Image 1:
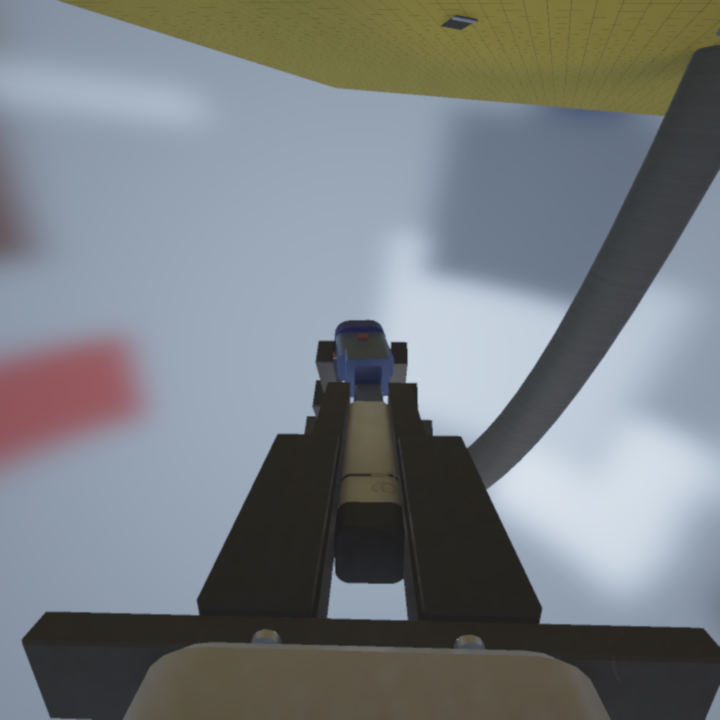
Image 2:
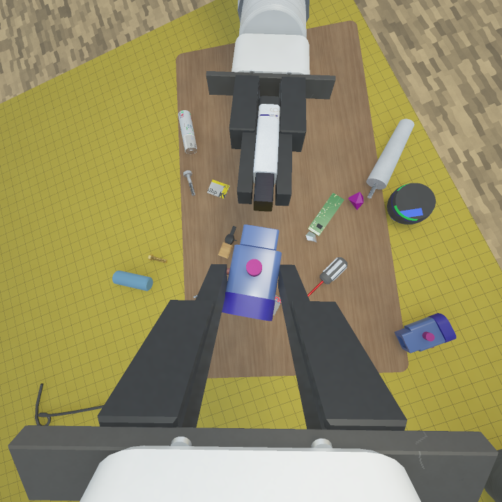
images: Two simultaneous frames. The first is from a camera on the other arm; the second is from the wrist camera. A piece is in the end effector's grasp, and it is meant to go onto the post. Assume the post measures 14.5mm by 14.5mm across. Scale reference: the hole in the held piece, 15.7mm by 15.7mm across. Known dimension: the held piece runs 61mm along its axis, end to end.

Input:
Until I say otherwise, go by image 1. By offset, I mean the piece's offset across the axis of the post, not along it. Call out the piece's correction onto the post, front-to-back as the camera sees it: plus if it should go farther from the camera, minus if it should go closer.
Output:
+3.4 mm

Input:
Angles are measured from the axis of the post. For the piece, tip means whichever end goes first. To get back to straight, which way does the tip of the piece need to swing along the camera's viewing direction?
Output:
Toward the camera

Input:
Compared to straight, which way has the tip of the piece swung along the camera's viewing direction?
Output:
Away from the camera

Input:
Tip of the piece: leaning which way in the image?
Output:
Right
